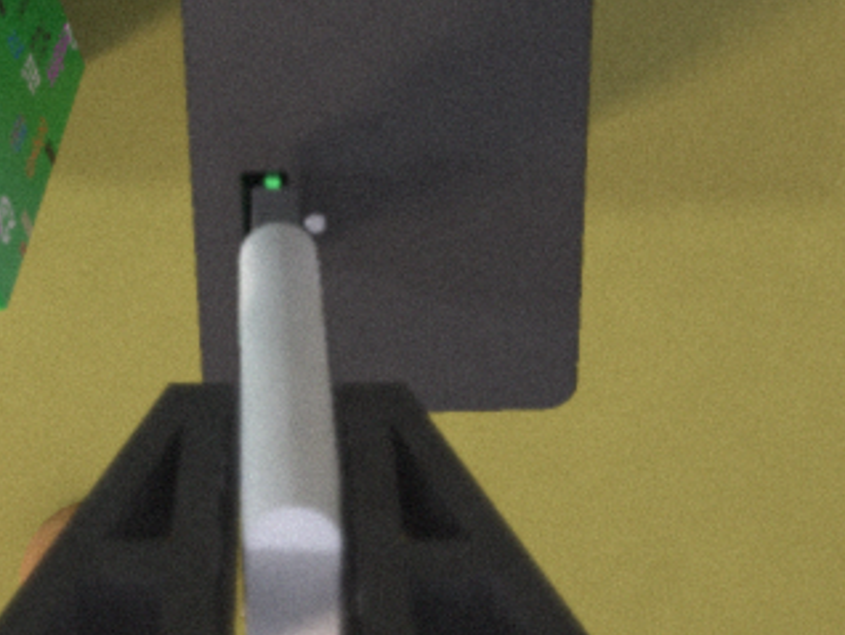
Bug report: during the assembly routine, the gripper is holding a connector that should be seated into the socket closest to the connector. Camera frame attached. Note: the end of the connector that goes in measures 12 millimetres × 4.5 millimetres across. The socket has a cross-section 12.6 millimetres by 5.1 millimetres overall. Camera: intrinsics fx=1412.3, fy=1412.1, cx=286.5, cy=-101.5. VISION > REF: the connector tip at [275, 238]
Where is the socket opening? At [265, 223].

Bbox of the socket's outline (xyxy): [239, 170, 290, 275]
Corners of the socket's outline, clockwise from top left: [239, 171], [287, 170], [290, 273], [243, 275]
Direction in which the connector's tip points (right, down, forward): [-0.03, -0.29, 0.96]
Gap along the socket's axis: 4.8 mm
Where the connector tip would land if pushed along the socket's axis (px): [275, 214]
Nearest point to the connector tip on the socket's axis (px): [264, 247]
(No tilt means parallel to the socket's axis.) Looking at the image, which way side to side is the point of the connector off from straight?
Left
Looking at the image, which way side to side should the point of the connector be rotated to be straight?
Right
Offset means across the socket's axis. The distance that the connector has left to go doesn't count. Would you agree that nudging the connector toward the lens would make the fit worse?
Yes
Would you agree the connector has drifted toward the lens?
Yes
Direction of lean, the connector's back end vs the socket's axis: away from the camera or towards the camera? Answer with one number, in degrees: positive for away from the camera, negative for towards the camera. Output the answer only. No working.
-1.3
